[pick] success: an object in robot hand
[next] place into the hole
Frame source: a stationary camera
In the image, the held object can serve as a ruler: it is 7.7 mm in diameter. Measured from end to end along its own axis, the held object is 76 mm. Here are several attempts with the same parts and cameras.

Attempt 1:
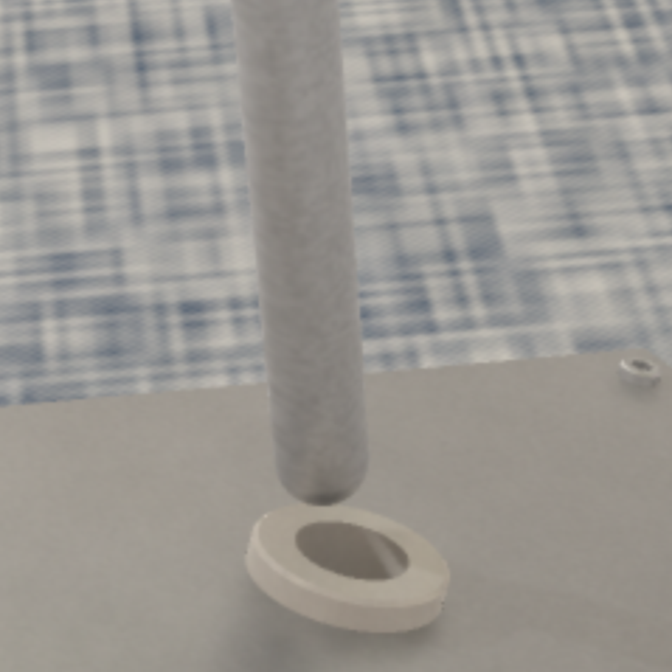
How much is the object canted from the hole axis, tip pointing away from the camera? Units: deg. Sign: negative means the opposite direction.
+17
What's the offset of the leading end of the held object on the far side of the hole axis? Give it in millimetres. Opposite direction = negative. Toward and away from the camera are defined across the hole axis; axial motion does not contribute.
+3.7
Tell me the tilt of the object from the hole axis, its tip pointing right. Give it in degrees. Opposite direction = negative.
+14

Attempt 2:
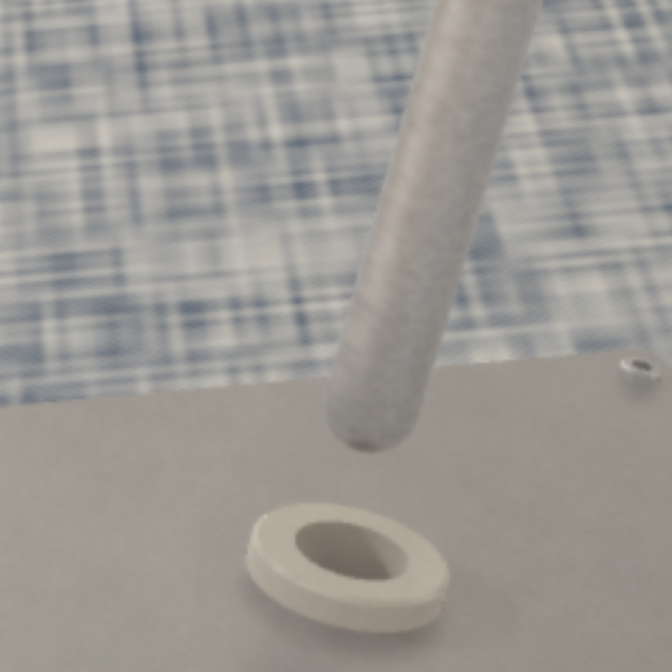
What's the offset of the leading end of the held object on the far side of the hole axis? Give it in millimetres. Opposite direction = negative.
+1.6
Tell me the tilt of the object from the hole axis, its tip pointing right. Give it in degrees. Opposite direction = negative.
-2

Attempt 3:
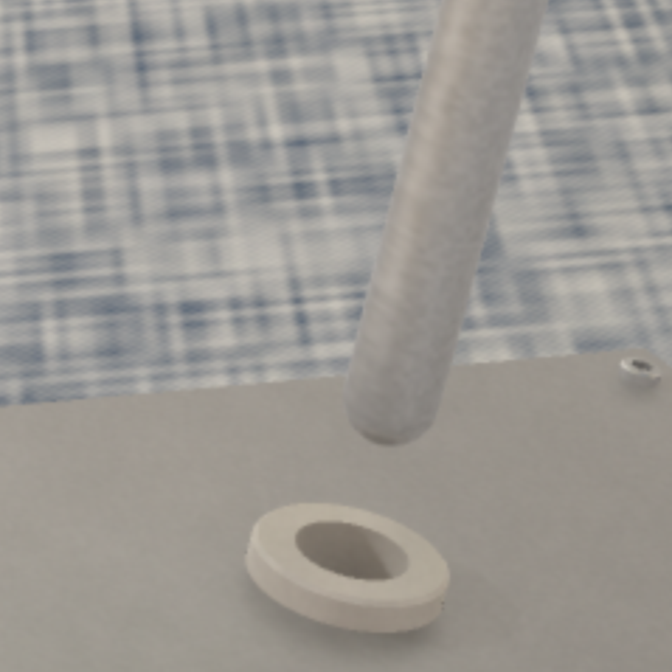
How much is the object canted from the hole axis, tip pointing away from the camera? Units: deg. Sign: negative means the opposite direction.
0
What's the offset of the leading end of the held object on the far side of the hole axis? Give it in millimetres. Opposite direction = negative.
0.0
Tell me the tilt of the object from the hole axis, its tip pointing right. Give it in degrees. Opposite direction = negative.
0

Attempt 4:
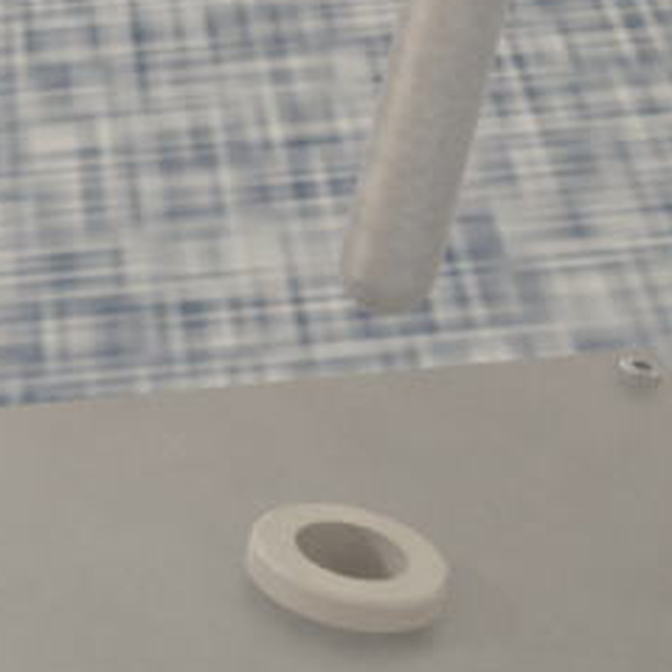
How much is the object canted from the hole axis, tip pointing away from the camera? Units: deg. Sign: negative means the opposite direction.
0
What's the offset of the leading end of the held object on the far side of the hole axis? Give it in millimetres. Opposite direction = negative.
-2.3
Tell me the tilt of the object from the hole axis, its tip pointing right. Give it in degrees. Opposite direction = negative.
0

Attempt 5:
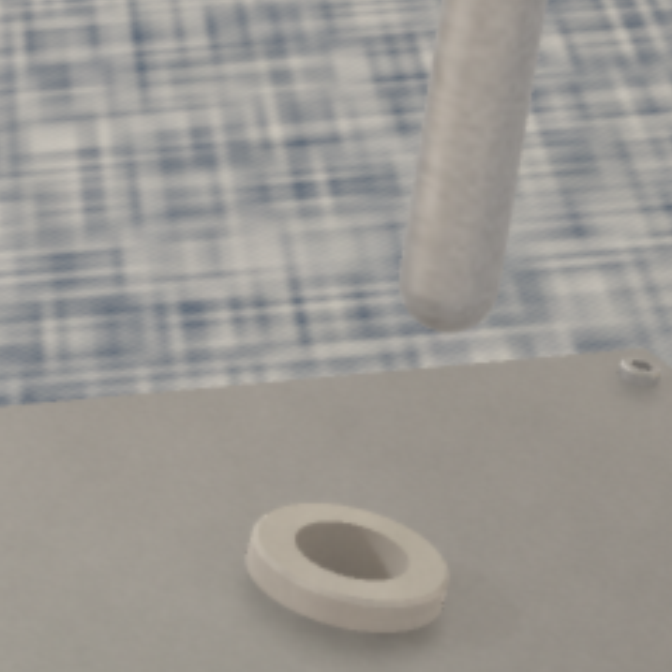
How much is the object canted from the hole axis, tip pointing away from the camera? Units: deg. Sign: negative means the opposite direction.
-5
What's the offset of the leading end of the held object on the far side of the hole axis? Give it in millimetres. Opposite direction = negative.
-2.8
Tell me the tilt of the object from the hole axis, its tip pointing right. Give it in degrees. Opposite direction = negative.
+5

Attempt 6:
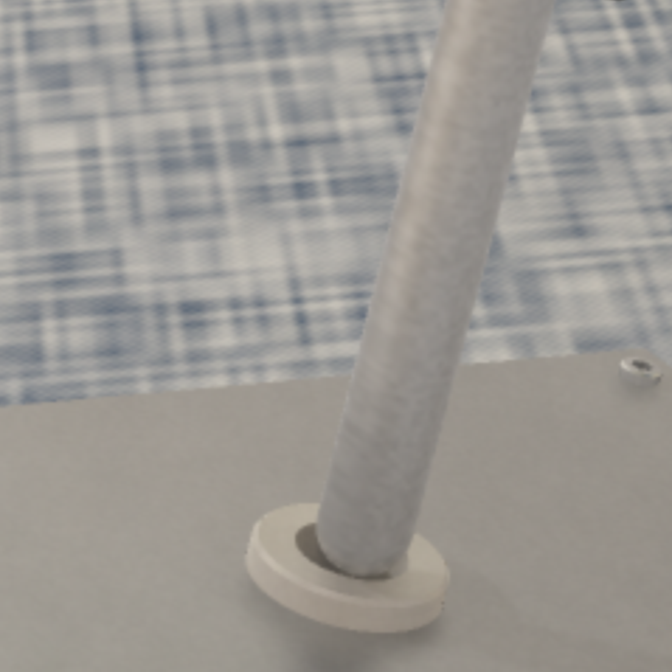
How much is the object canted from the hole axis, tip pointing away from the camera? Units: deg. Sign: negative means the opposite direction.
+1
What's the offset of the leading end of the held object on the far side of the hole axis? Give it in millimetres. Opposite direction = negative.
-4.0
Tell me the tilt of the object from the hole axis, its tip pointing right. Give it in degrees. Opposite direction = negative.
0

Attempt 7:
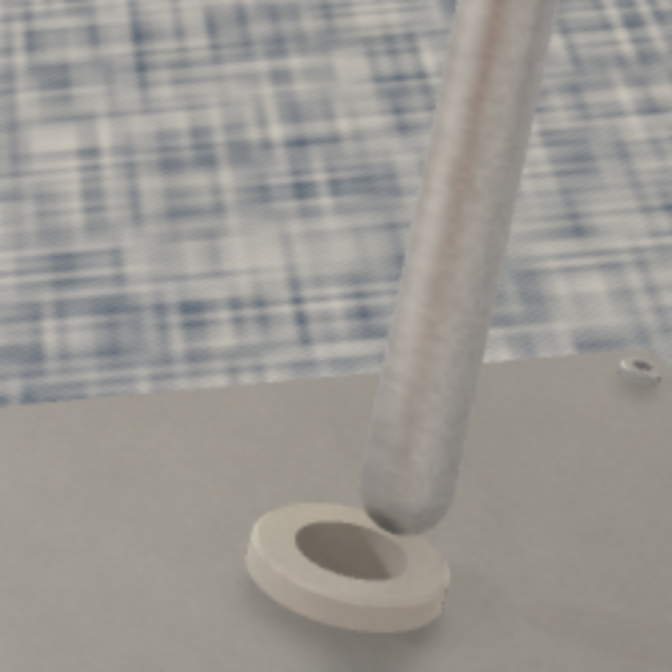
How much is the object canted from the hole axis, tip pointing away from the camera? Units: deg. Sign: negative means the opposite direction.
-12
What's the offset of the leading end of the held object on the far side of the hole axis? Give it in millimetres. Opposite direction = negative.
+0.9
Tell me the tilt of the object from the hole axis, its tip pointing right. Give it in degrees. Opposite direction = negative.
+3
